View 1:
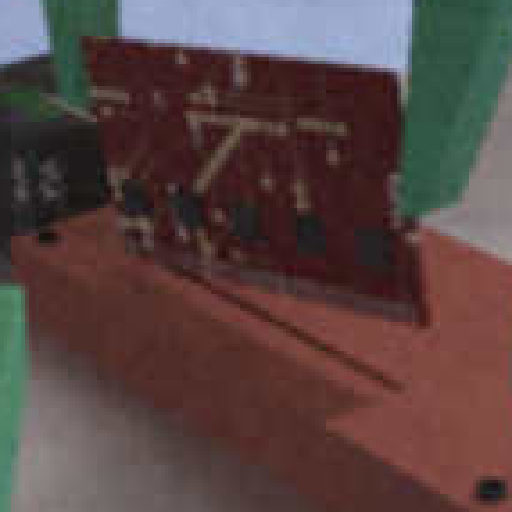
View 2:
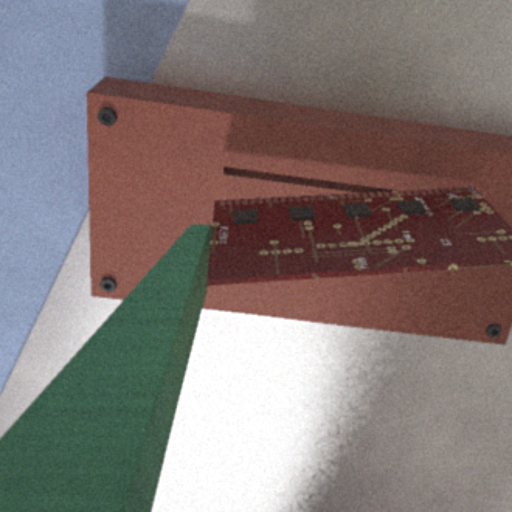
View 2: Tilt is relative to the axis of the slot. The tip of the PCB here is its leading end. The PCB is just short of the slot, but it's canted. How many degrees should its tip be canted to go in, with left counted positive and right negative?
-7°
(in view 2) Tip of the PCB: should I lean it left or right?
Right.
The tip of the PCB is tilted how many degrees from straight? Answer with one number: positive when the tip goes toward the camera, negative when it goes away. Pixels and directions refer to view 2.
-3°
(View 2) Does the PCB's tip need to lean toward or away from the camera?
It needs to lean toward the camera.
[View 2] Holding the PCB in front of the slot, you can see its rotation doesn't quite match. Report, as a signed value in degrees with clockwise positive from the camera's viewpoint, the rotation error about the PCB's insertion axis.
-9 degrees
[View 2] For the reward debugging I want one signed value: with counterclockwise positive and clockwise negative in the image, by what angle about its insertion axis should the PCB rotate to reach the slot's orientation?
-9°
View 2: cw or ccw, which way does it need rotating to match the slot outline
cw
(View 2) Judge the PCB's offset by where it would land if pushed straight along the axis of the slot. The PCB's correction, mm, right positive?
2 mm
